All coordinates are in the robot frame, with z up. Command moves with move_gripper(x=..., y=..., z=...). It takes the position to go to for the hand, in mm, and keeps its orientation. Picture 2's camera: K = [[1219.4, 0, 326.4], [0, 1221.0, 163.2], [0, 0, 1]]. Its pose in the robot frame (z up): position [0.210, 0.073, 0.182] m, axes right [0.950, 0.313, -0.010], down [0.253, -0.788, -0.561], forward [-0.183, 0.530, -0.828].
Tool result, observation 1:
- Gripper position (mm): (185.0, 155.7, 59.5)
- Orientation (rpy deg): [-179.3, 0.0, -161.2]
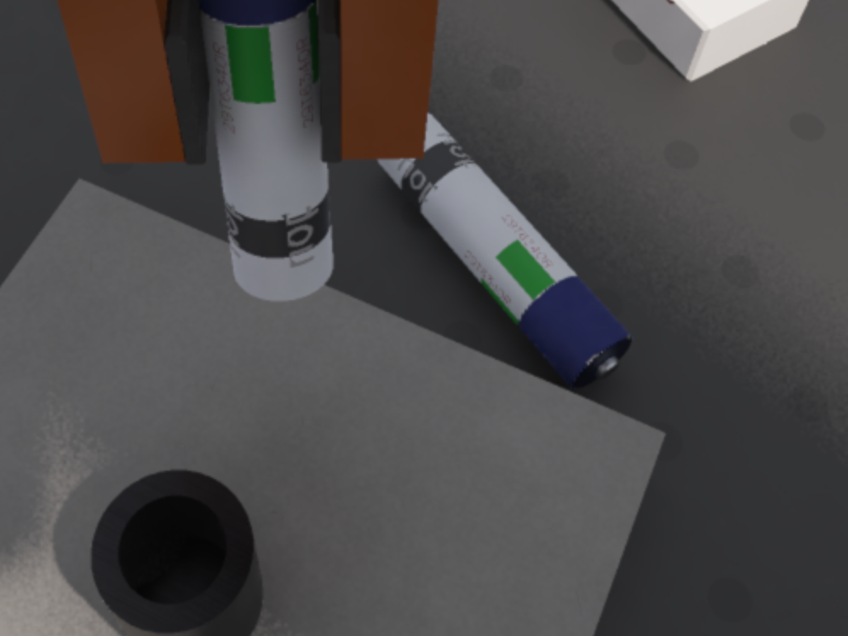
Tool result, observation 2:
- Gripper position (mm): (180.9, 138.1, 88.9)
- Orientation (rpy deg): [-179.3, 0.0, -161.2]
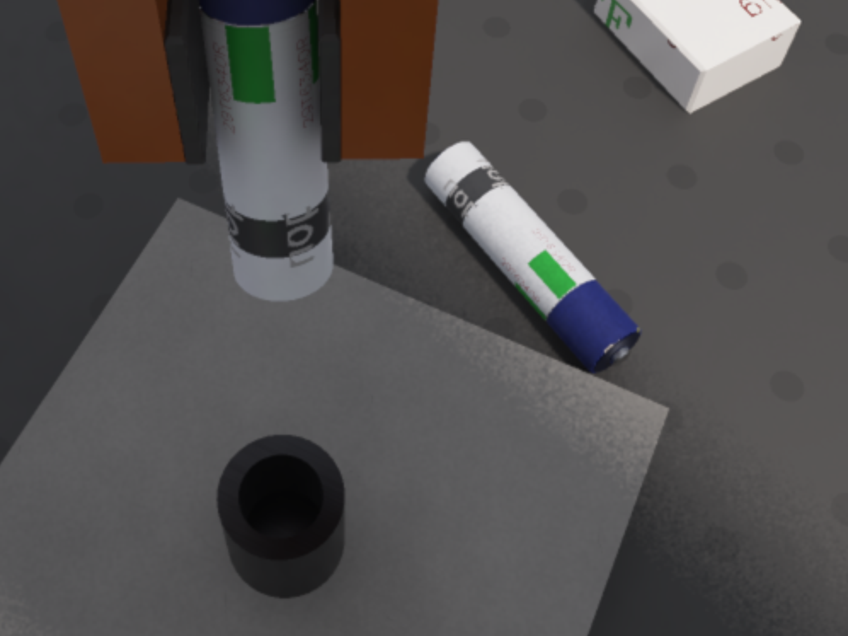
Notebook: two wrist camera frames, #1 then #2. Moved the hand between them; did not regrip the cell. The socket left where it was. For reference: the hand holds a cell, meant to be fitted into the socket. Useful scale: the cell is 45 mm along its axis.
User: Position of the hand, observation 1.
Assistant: (185.0, 155.7, 59.5)

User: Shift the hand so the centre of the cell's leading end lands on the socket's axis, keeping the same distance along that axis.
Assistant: move_gripper(x=182.6, y=127.4, z=88.9)

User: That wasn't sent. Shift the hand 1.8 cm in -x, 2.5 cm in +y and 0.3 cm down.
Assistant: move_gripper(x=162.9, y=163.1, z=85.9)
